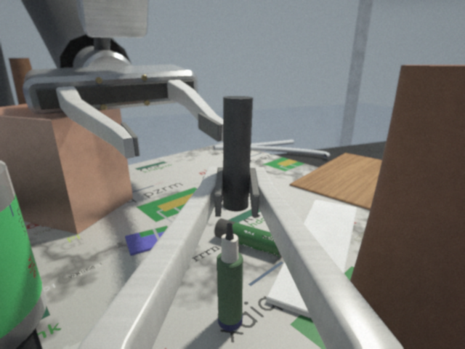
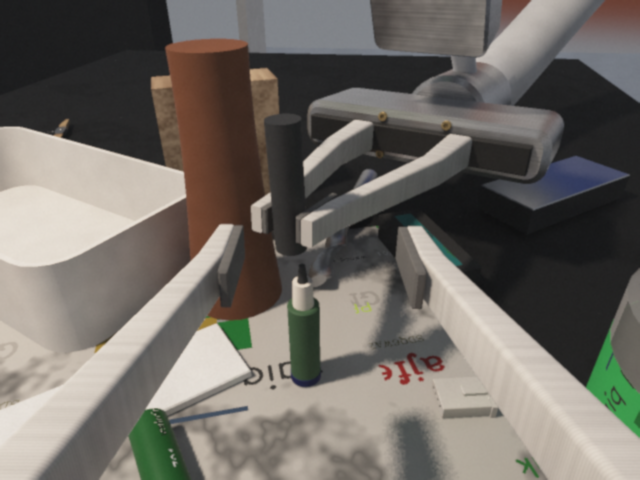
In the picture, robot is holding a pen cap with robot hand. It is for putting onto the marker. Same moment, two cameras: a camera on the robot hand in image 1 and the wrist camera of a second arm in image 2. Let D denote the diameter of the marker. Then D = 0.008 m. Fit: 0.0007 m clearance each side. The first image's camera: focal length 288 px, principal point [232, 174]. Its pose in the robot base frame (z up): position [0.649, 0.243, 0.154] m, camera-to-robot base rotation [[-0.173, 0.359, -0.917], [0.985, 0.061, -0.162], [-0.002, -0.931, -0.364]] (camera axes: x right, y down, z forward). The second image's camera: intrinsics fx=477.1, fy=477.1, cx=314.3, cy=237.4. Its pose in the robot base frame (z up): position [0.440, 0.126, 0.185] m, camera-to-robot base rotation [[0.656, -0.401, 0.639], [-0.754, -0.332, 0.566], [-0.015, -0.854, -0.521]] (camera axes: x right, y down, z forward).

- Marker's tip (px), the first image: [229, 224]
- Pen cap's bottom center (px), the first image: [235, 205]
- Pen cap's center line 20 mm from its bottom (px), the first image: [236, 162]
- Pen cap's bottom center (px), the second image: [291, 247]
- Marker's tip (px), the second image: [301, 265]
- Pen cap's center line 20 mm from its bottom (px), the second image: [288, 196]
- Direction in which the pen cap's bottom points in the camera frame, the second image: [0.04, 0.86, 0.52]
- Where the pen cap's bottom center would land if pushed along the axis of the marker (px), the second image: [292, 266]
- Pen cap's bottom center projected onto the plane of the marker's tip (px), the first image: [235, 221]
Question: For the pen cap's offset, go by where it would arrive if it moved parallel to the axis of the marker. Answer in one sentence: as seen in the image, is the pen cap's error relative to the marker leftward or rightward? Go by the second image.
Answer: Its error is leftward.
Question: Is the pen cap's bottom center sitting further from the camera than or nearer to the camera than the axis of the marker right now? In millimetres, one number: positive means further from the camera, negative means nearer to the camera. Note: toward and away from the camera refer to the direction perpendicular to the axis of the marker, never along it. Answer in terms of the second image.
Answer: -0.2
